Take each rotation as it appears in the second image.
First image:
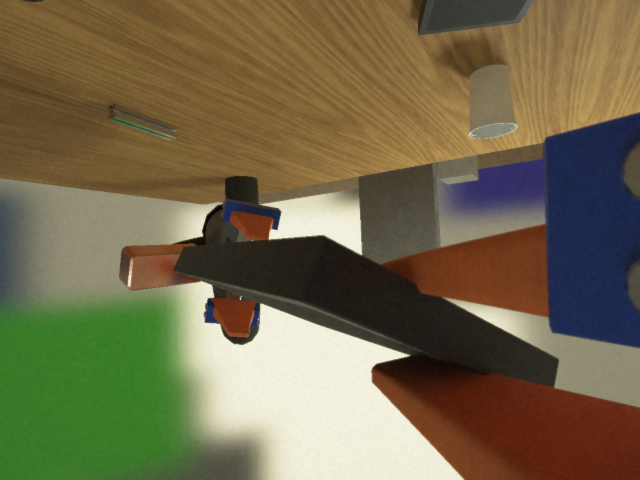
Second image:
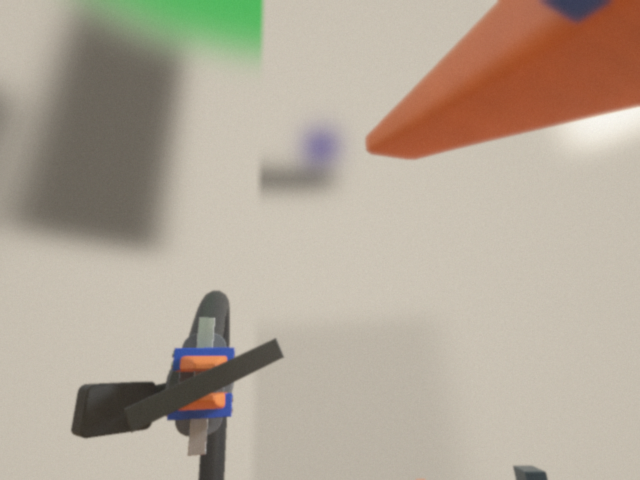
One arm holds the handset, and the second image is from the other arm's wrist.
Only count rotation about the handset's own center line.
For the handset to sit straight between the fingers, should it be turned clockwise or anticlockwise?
clockwise
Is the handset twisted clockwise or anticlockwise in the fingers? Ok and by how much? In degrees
24.2 deg anticlockwise
